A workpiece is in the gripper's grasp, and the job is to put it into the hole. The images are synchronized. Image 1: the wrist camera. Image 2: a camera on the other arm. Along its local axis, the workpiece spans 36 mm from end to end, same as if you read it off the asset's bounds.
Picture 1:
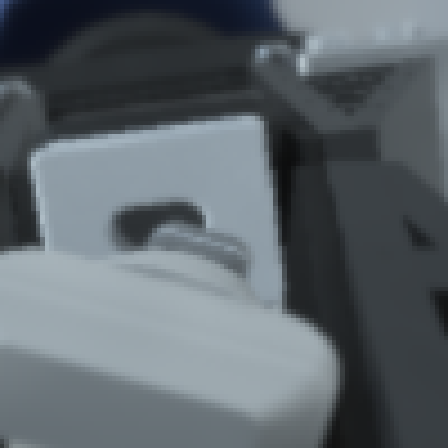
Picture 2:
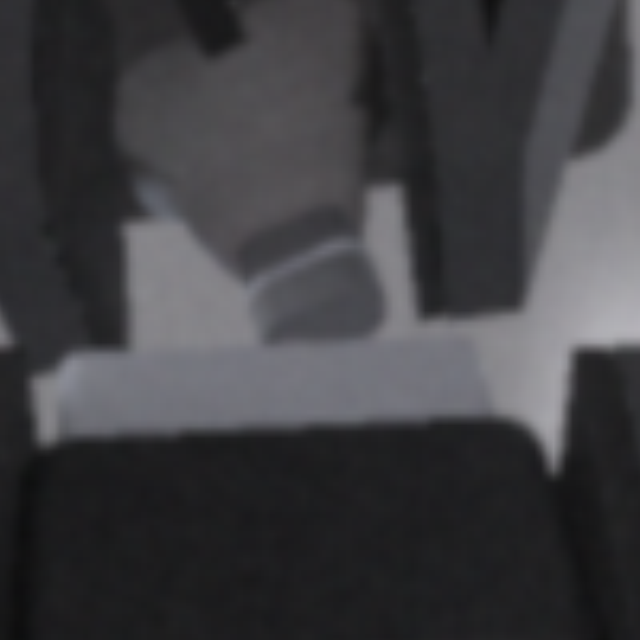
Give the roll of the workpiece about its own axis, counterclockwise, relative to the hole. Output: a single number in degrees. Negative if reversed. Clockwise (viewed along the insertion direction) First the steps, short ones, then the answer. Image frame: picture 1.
Across its leading end, its midline runs from (153, 239) to (251, 266)
Matched to the hole, that would run from (152, 258) to (253, 246)
So it's rolled about 22° clockwise
Final answer: -22
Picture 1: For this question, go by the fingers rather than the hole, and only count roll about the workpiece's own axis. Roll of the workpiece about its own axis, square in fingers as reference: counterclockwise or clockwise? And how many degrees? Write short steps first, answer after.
Across its leading end, its midline runs from (153, 239) to (251, 266)
Square in the fingers, that would run from (151, 250) to (253, 254)
So it's rolled about 14° clockwise
Final answer: clockwise, 14°
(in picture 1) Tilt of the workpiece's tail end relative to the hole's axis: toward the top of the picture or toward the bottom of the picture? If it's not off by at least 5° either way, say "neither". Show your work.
Leading end at (202, 252)
30 mm back along its center line: (134, 382)
If it were straight, that would be at (186, 368)
The difference has a component of 15.3 px toward the bottom of the picture
At about 21.38 px/mm, that's 15.3 / 21.38 = 0.7 mm
Its tail end leans asin(0.7 / 30) = 1° that way, so its leading end points toward the top of the picture
Final answer: neither
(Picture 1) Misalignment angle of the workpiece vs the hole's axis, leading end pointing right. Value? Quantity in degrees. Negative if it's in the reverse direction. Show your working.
Leading end at (202, 252)
30 mm back along its center line: (134, 382)
If it were straight, that would be at (186, 368)
The difference has a component of 51.5 px left
At about 22.18 px/mm, that's 51.5 / 22.18 = 2.3 mm
Its tail end leans asin(2.3 / 30) = 4° that way, so its leading end points right
Final answer: 4
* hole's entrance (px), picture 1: (158, 229)
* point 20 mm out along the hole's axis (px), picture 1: (139, 278)
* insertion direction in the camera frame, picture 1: [0.05, -0.24, 0.97]
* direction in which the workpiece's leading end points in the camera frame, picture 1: [0.13, -0.26, 0.96]
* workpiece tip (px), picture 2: (325, 328)
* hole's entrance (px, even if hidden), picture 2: (271, 475)
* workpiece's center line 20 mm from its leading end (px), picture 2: (266, 152)
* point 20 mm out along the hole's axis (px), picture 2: (243, 261)
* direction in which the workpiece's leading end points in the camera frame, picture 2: [0.17, 0.65, -0.74]
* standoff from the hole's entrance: 12.4 mm
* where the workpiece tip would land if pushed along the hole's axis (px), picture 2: (351, 468)
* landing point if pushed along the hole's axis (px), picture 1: (206, 225)
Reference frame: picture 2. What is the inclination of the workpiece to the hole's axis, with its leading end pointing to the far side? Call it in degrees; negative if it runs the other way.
1
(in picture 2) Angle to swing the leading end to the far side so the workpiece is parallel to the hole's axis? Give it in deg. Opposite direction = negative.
-1
